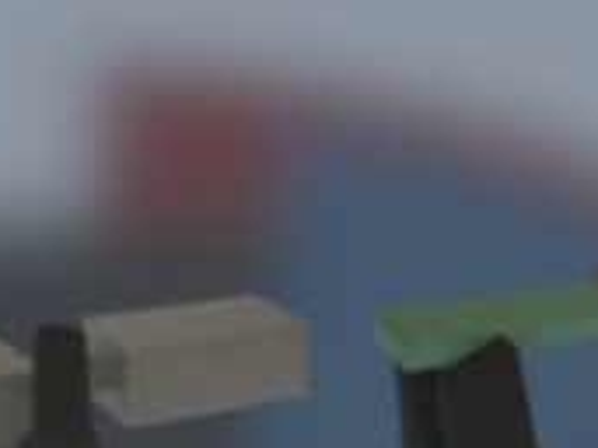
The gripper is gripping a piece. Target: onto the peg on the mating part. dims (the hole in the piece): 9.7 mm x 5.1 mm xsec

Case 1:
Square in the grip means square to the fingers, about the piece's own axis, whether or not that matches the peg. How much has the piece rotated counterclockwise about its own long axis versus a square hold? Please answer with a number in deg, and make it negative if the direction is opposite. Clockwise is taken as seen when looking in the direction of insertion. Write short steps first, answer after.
Across its leading end, its midline runs from (278, 378) to (281, 308)
Square in the fingers, that would run from (273, 373) to (286, 312)
So it's rolled about 17° counterclockwise
=> 17
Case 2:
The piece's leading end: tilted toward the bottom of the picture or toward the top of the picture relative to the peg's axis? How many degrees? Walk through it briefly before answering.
Leading end at (280, 343)
30 mm back along its center line: (66, 377)
If it were straight, that would be at (70, 365)
The difference has a component of 11.0 px toward the bottom of the picture
At about 8.14 px/mm, that's 11.0 / 8.14 = 1.4 mm
Its tail end leans asin(1.4 / 30) = 3° that way, so its leading end points toward the top of the picture
=> 3 degrees up
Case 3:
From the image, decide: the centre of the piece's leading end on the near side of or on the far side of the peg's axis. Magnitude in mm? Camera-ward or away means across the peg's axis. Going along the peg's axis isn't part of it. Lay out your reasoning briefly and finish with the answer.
Leading end at (280, 343), peg at (387, 340)
Gap along the axis ≈ 19.2 mm
Pushed straight on, it lands at (393, 329)
Its miss has a component of 7.8 px to the near side
Scale that way ≈ 4.22 px/mm
Offset = 7.8 / 4.22 = 1.8 mm
=> 1.8 mm to the near side
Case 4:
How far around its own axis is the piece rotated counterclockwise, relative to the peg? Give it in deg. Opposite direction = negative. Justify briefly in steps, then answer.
Across its leading end, its midline runs from (278, 378) to (281, 308)
Matched to the peg, that would run from (273, 373) to (286, 312)
So it's rolled about 17° counterclockwise
=> 17
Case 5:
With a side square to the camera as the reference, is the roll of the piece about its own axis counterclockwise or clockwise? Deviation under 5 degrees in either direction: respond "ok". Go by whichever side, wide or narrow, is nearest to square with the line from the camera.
Clockwise
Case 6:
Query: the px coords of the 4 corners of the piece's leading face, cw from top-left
(254, 293), (309, 324), (306, 396), (252, 361)
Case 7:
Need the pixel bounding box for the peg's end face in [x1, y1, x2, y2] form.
[372, 321, 402, 361]
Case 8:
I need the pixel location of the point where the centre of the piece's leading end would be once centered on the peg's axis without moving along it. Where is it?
(274, 355)
